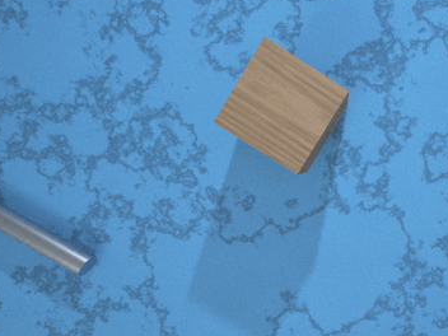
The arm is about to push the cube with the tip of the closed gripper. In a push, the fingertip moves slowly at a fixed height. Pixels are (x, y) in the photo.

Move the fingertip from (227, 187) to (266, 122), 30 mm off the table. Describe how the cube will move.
It slides, and turns clockwise by about 15° (seen from above).

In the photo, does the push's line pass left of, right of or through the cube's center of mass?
Left of it

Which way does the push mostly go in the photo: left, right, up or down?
up
